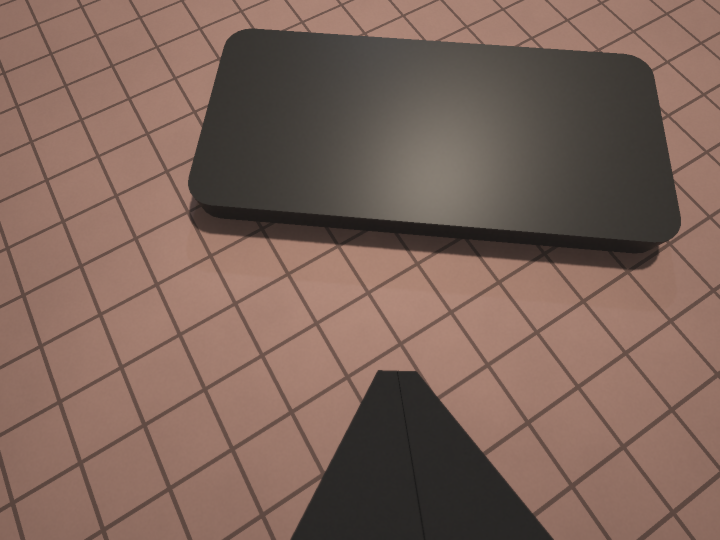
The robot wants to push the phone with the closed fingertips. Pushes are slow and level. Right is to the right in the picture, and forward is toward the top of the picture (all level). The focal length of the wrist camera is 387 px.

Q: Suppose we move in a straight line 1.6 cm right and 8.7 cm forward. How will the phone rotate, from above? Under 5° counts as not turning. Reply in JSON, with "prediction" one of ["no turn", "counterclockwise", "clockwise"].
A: {"prediction": "no turn"}
